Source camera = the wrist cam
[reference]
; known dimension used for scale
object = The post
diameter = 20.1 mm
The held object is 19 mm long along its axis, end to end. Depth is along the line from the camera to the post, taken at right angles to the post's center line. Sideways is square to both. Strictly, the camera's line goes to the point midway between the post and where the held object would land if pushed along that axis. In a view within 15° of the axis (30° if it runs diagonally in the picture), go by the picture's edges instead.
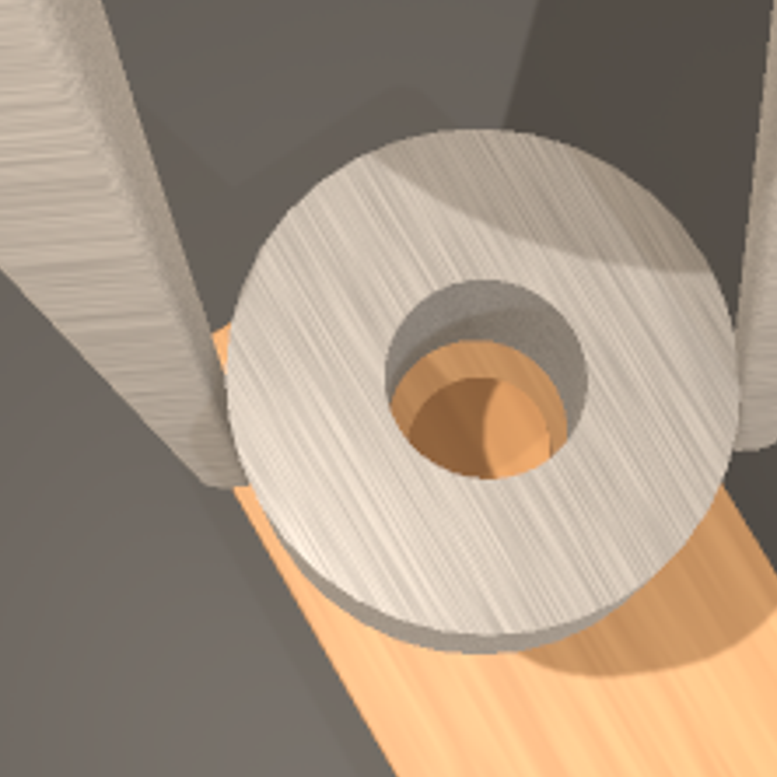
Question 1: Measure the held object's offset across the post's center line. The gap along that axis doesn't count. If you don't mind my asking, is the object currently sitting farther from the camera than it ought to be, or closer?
closer
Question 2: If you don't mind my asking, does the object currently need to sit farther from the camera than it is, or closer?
farther
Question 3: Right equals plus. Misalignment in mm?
1 mm
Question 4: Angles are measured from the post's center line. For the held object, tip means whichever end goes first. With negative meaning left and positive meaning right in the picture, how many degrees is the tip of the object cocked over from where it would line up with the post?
-10°
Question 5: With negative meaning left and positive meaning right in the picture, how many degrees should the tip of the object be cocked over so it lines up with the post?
10°
